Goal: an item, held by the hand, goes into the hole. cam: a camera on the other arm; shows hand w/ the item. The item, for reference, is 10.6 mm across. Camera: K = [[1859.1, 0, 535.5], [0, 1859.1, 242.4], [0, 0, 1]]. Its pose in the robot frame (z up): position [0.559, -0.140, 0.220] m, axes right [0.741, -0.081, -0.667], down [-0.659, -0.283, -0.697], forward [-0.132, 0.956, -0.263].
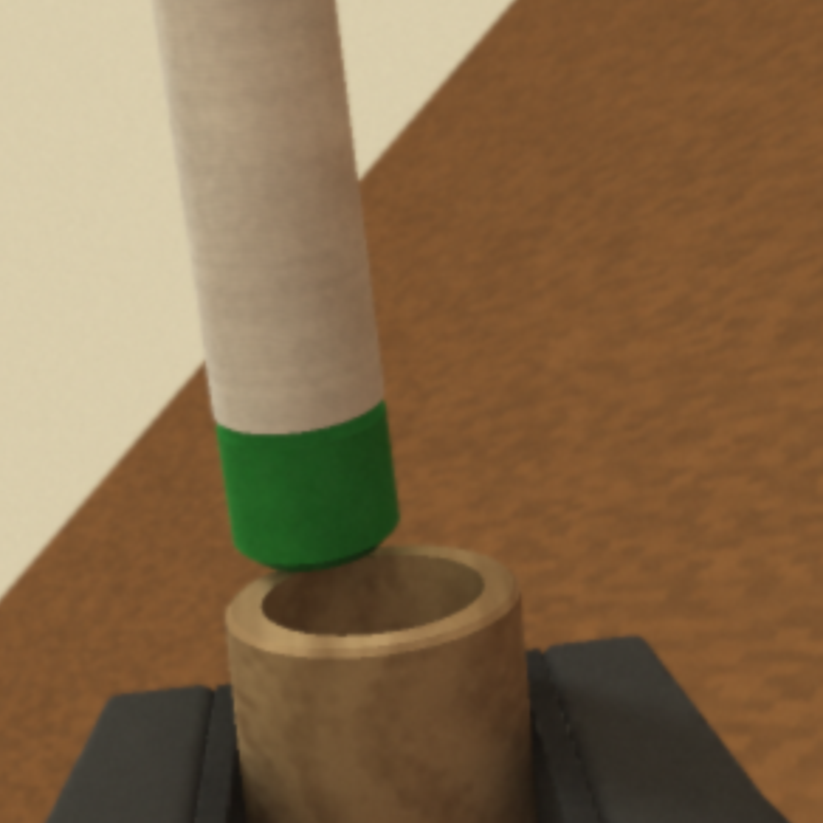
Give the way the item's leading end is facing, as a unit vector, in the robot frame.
[-0.60, -0.01, -0.80]
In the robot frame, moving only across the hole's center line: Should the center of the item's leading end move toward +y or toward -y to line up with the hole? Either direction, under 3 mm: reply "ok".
-y
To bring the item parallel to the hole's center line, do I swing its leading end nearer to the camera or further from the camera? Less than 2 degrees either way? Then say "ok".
nearer
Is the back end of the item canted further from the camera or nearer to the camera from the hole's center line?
nearer
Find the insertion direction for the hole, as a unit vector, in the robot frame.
[-0.62, -0.12, -0.78]
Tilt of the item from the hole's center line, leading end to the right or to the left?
right
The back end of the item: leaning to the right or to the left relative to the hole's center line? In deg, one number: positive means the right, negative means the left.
-2
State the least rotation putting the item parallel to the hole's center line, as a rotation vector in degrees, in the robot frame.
[-5, 2, 4]
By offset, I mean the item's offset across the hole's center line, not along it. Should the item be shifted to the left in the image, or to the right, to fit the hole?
It should be shifted to the right.
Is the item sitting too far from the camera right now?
Yes
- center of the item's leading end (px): (318, 541)
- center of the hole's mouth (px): (373, 593)
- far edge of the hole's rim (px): (368, 556)
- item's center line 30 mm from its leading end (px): (254, 76)
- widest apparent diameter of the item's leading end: 136 px
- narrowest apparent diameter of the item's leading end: 56 px
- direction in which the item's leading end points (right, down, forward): [0.09, 0.96, 0.28]
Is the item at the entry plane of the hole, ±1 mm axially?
yes
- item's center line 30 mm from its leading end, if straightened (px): (273, 67)
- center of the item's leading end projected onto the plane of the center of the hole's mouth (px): (320, 554)
